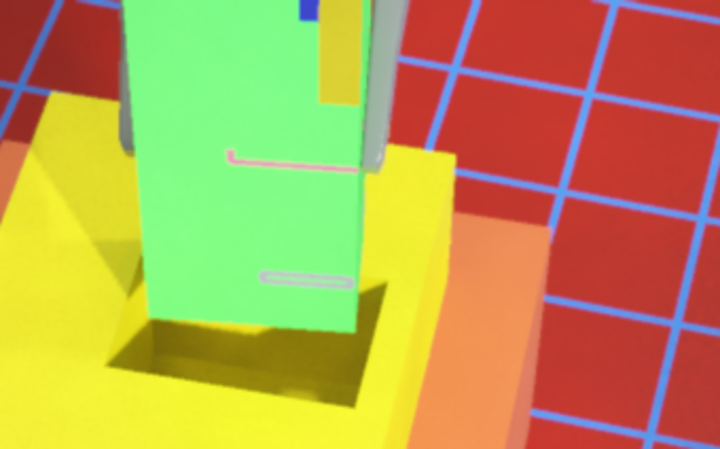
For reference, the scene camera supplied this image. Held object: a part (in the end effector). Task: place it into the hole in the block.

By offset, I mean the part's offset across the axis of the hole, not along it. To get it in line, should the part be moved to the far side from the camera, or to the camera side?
To the camera side, 6.8 mm.

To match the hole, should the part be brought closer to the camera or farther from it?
Closer

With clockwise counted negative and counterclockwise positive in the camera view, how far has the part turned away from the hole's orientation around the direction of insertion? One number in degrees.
+7°

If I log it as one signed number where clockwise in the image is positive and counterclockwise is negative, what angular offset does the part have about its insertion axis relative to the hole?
-7°

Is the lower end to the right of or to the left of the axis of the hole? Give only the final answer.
right

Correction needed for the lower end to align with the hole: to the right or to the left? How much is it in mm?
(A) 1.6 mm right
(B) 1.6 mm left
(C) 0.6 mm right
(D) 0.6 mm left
B

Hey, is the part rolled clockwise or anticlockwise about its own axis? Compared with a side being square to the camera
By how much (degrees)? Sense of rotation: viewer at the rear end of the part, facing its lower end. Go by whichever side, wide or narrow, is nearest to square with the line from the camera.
clockwise, 7°

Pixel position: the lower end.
(257, 278)

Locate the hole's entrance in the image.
(248, 323)

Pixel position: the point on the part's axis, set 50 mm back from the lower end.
(252, 42)

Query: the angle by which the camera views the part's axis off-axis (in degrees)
42°

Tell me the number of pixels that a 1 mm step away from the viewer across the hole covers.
4.8

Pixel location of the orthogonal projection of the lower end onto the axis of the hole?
(247, 311)

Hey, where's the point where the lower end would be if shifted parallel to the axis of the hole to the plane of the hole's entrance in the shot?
(257, 290)
